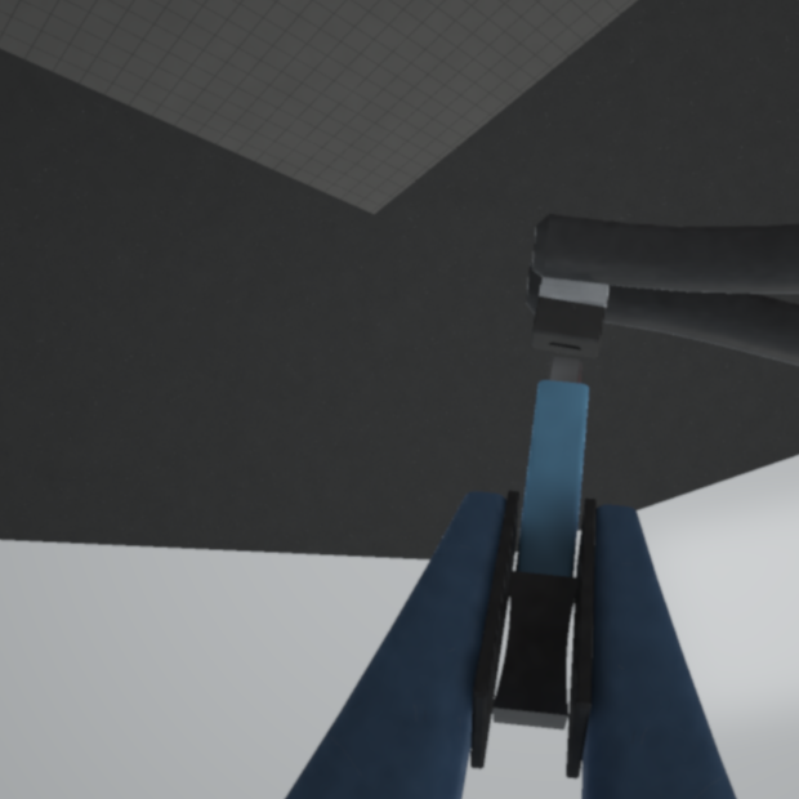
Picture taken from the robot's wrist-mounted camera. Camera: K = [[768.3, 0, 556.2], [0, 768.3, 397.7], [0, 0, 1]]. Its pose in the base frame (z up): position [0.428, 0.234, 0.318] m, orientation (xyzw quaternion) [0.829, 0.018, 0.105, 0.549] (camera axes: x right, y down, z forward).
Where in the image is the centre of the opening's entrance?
x=565, y=345
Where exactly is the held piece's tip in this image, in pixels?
x=566, y=359
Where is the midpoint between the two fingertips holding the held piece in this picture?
x=548, y=528
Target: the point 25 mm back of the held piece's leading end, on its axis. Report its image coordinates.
x=554, y=480
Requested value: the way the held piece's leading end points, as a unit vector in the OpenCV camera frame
[0.09, -0.82, 0.56]
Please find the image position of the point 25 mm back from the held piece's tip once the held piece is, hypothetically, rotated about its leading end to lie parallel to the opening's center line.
x=542, y=491
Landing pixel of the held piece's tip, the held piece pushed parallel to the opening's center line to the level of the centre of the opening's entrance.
x=569, y=344
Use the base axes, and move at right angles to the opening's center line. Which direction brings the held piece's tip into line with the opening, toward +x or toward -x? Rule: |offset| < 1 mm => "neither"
neither
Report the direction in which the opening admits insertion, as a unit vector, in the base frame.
[0.31, 0.06, -0.95]
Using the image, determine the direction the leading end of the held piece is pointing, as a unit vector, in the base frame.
[0.27, -0.17, -0.95]
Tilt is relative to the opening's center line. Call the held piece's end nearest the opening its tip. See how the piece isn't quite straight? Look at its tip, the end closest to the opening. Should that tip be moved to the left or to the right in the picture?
Right
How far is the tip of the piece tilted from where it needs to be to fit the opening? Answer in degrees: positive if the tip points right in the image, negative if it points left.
-3°
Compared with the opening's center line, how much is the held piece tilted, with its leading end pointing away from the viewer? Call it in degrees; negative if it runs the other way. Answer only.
+13
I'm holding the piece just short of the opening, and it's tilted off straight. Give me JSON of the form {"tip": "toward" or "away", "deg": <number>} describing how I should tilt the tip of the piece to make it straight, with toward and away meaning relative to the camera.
{"tip": "toward", "deg": 13}
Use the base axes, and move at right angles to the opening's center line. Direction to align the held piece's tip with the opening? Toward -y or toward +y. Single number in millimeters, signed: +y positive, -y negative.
-1.1
